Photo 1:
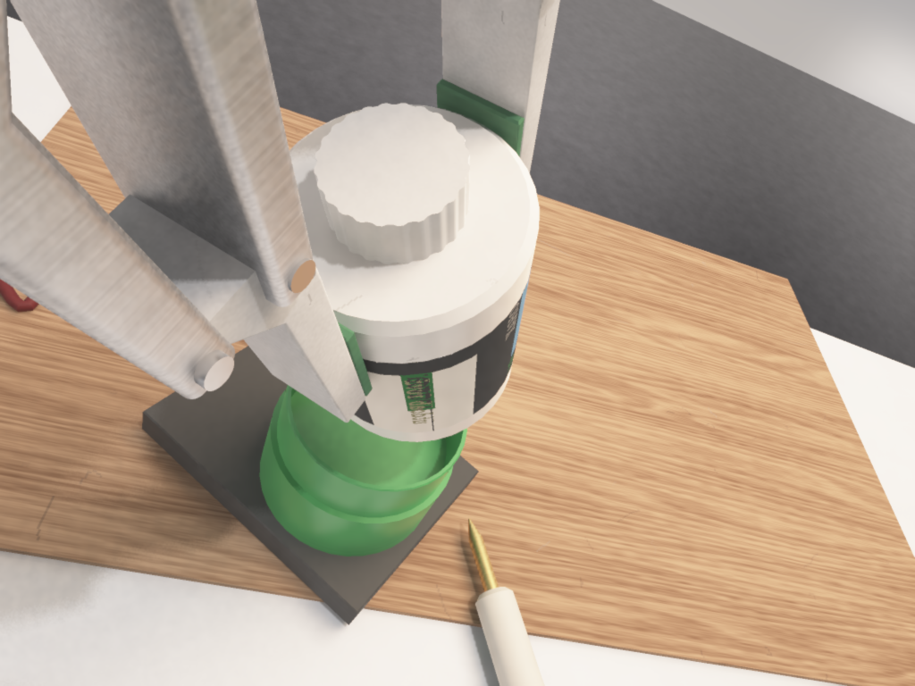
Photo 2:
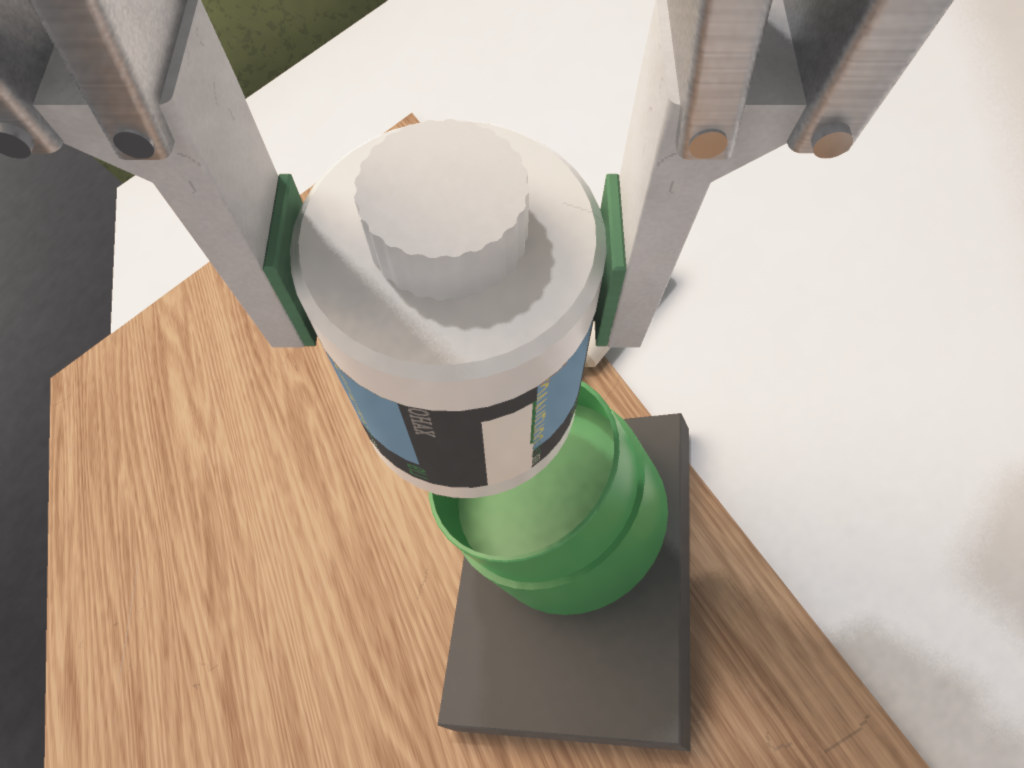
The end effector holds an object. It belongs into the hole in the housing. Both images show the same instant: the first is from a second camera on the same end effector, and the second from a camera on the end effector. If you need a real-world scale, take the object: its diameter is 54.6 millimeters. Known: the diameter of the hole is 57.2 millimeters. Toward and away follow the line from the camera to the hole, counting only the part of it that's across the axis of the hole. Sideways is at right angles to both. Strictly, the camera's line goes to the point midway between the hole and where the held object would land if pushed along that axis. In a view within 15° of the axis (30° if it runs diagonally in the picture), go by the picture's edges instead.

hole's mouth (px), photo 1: (380, 405)
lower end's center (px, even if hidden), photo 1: (417, 352)
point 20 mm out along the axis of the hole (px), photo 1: (398, 369)
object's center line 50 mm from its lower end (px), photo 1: (405, 258)
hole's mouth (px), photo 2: (518, 459)
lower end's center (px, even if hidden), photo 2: (469, 397)
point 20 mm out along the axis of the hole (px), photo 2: (488, 427)
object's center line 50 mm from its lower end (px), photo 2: (455, 293)
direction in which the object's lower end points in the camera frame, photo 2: [0.00, 0.42, 0.91]
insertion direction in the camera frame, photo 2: [0.41, 0.51, 0.75]
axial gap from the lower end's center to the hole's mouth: 31.3 mm
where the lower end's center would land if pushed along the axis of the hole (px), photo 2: (518, 450)
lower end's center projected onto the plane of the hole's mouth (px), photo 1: (388, 411)
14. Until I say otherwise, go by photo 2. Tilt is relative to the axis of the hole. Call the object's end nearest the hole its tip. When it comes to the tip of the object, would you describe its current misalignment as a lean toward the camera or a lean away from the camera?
Away
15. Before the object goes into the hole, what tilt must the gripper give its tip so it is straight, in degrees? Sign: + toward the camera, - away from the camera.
+22°
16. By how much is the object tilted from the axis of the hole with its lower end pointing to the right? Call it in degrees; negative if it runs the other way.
-13
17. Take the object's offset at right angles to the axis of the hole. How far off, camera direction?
2.3 mm too far from the camera.
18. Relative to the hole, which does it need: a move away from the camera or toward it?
toward
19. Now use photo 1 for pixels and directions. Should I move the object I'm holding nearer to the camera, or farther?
I should move it farther.
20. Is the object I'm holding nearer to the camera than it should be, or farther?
It's nearer than it should be.
